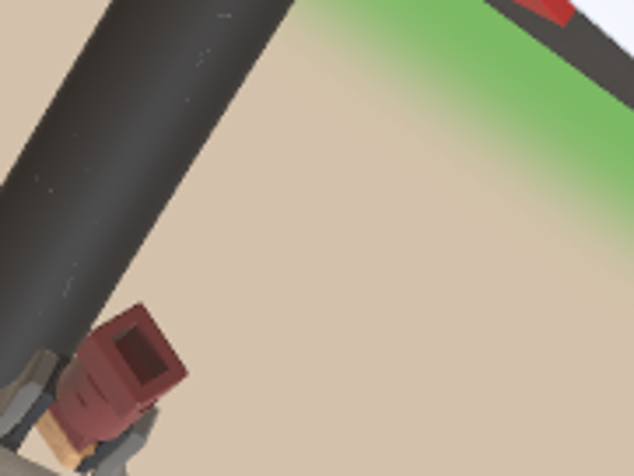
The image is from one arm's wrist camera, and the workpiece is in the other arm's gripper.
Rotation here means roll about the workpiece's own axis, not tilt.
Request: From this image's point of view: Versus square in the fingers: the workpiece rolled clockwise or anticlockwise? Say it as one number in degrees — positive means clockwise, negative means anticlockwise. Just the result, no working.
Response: 31

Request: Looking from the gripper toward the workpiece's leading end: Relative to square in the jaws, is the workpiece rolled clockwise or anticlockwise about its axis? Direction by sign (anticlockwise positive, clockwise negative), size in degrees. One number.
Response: 31

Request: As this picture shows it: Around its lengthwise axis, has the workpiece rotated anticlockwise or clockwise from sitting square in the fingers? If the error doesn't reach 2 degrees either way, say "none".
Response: Clockwise
